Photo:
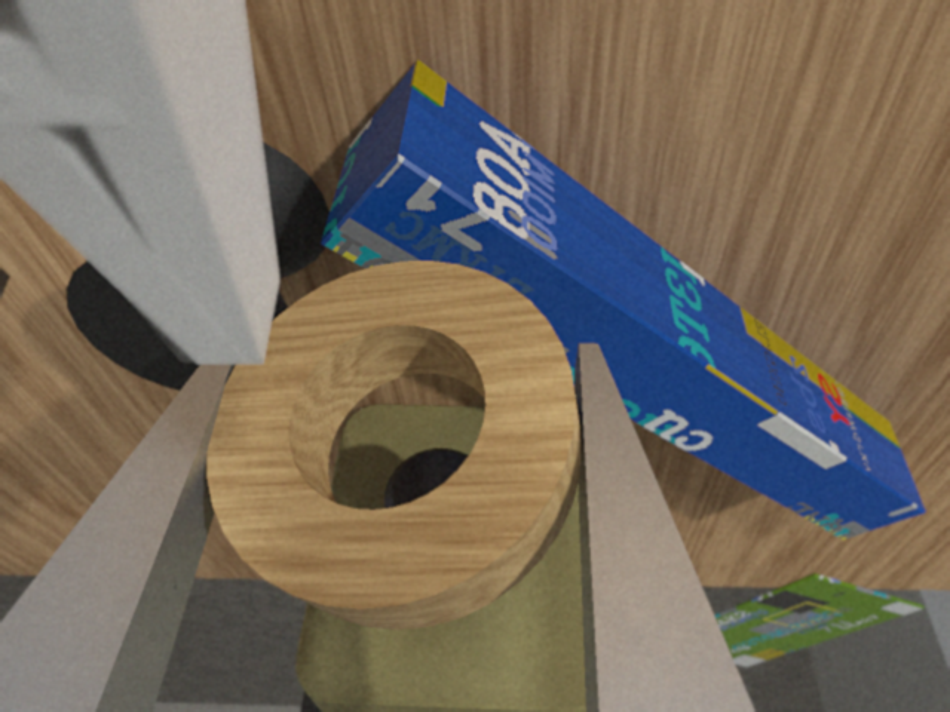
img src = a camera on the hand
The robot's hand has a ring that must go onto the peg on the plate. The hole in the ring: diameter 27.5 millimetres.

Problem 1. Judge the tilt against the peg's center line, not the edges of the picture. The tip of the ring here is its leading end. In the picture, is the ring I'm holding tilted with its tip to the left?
No
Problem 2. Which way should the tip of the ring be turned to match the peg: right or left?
Left
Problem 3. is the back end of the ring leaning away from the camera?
no
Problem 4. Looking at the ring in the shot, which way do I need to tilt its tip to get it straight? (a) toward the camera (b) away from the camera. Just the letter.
a
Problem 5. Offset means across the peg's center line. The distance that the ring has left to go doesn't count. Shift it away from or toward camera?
Away
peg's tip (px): [437, 489]
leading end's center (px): [414, 452]
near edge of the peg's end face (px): [444, 530]
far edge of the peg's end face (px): [431, 451]
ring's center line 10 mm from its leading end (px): [395, 424]
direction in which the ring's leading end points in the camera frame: [0.17, 0.52, 0.84]
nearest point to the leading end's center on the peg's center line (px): [420, 363]
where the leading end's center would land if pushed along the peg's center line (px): [434, 566]
